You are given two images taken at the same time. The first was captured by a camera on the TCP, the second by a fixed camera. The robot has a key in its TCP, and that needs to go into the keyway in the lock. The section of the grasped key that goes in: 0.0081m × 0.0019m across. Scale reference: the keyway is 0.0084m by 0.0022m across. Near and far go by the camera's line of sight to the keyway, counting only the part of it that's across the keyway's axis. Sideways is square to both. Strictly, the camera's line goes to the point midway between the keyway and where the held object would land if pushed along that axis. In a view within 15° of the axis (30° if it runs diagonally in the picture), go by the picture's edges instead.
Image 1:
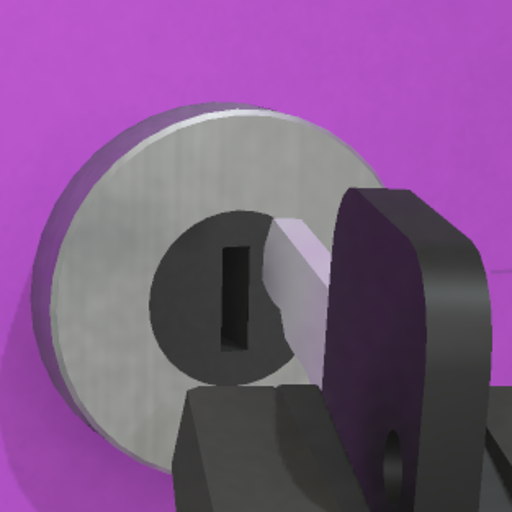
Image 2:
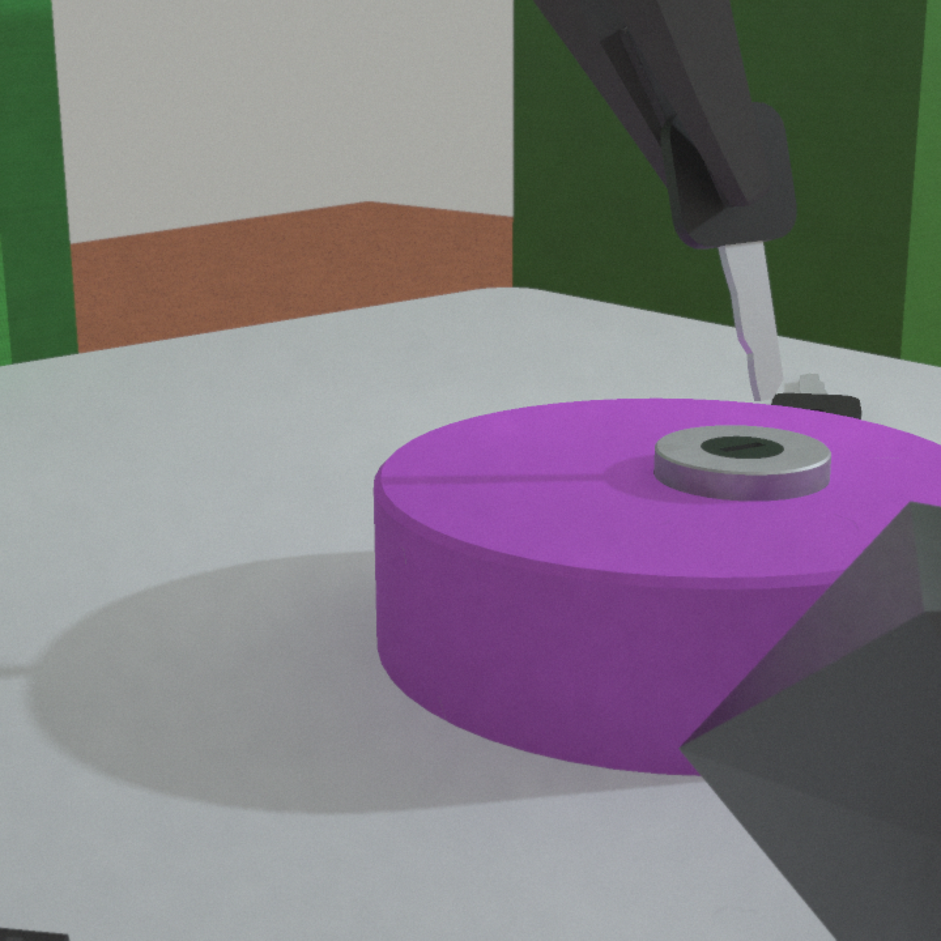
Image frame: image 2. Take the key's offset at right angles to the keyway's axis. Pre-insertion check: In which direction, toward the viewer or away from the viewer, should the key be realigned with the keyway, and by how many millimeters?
Toward the viewer, 3.0 mm
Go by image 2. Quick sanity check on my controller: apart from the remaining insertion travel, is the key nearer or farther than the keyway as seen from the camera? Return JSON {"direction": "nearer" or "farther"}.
{"direction": "farther"}
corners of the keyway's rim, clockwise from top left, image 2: (718, 449), (757, 442), (765, 445), (726, 452)
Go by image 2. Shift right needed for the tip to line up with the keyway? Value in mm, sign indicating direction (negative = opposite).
-3.2
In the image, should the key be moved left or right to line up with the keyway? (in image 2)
Left
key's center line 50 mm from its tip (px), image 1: (444, 500)
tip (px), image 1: (276, 263)
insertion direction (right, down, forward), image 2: [0.01, 0.96, 0.29]
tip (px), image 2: (763, 400)
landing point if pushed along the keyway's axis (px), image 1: (231, 244)
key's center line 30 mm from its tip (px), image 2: (737, 225)
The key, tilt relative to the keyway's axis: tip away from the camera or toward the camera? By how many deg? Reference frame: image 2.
toward, 13°
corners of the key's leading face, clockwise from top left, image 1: (264, 247), (291, 248), (289, 280), (262, 279)
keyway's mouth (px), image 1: (234, 299)
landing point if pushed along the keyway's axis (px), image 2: (761, 443)
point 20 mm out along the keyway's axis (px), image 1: (362, 363)
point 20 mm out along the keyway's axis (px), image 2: (747, 332)
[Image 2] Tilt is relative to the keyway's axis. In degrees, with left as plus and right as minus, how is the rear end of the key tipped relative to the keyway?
+11°
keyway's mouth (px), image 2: (742, 447)
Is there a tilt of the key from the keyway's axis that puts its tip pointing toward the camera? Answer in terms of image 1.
no
